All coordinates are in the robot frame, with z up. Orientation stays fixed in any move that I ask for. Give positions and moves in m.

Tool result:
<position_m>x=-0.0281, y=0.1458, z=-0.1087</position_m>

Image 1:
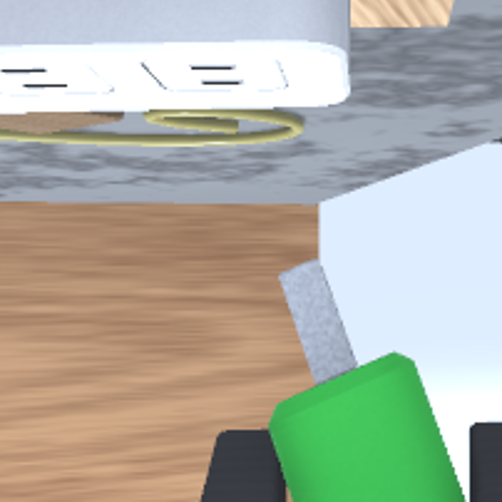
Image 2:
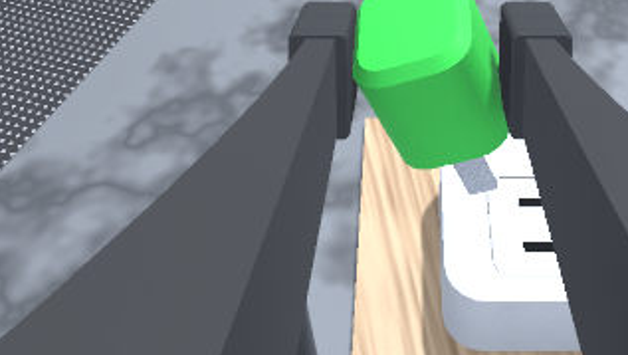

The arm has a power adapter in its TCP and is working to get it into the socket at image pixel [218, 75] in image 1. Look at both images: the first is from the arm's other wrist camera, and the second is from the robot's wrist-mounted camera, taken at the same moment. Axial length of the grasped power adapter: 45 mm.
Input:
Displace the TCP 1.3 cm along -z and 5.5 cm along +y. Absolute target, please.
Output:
x=-0.0281, y=0.2008, z=-0.1217
